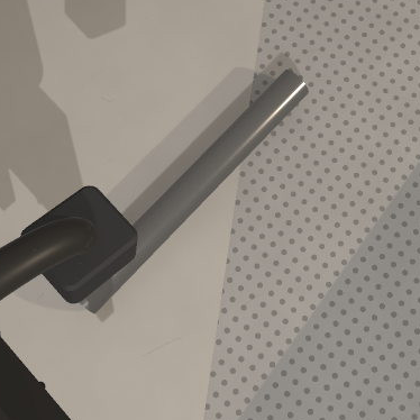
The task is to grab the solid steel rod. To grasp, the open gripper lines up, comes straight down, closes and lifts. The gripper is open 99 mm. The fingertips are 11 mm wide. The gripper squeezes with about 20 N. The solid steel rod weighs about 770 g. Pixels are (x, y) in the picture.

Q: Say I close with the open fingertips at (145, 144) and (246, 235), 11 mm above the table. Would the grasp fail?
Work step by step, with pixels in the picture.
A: Way in: clear.
The fingers overlap it by 13 mm from their tips.
Width at the pads: 23 mm
Once gripped, the pads press on it head-on.
Weight: about 770 g
Center of mass: (193, 187), 1 mm horizontally from the middle of where it's gripped
The pads can hold that.
Answer: No
